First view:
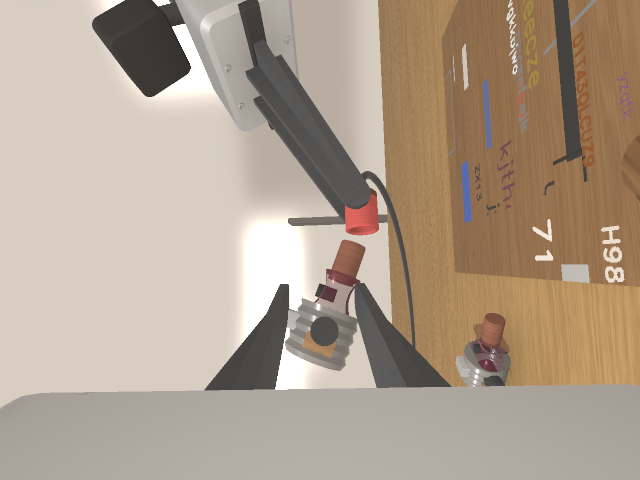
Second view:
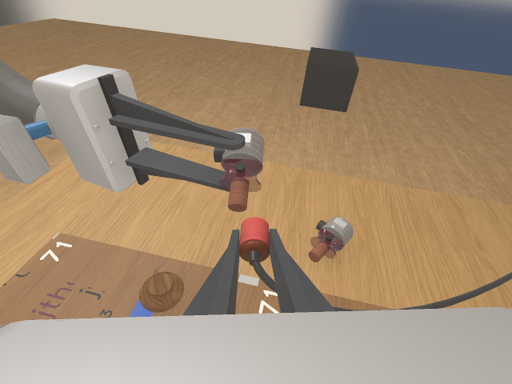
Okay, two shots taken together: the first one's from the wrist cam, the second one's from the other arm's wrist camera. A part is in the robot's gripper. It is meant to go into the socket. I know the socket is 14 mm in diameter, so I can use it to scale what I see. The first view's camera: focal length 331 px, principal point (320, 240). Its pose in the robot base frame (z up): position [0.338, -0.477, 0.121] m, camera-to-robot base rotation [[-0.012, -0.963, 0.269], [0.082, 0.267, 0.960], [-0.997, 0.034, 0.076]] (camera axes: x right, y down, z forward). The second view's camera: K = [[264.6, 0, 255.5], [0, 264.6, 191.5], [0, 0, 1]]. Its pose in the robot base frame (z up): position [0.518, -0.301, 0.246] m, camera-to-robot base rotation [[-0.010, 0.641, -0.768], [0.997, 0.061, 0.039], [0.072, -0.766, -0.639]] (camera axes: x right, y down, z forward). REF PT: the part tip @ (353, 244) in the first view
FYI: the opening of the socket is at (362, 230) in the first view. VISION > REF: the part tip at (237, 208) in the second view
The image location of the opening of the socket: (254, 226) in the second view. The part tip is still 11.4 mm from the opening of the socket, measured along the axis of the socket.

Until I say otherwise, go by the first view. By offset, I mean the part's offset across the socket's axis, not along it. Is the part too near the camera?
Yes

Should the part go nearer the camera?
No

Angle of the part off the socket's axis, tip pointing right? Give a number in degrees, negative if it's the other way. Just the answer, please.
21.4
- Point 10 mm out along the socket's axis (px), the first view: (363, 247)
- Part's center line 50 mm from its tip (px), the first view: (321, 335)
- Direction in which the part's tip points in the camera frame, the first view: [0.35, -0.92, 0.19]
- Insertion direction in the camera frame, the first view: [-0.01, -0.96, 0.27]
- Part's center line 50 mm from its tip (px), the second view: (243, 151)
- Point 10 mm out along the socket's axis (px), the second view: (255, 216)
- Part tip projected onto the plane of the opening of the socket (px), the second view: (236, 219)
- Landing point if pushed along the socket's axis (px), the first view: (353, 224)

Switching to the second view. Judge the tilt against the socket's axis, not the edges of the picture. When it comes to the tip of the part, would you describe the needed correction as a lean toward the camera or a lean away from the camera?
Toward

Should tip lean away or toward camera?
toward
